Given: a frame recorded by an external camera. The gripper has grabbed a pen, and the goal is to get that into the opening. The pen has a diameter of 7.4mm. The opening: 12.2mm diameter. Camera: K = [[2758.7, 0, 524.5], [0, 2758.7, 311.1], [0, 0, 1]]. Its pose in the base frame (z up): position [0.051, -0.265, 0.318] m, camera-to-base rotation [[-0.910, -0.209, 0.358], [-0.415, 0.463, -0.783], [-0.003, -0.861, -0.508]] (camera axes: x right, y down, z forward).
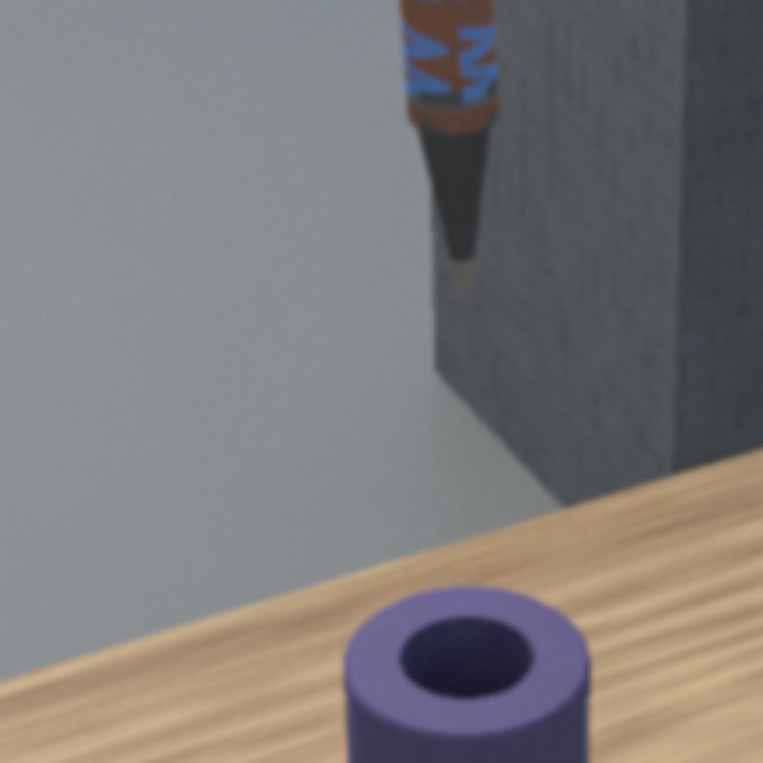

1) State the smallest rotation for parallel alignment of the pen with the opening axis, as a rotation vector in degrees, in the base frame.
[-1, -3, 0]

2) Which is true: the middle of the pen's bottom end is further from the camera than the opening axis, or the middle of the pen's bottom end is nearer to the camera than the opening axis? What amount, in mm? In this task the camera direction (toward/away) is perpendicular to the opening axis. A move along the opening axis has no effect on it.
0.8 mm nearer

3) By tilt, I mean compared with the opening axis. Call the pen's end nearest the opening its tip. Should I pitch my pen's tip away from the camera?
Yes.

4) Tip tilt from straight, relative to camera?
2° toward the camera.

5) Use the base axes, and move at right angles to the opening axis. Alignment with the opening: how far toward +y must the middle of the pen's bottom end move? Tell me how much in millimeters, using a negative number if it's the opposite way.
-0.6

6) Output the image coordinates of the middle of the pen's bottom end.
(464, 300)

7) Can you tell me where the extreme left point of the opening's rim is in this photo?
(398, 658)

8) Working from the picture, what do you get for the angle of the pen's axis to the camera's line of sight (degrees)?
62

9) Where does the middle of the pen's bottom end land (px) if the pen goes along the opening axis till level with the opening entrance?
(470, 662)
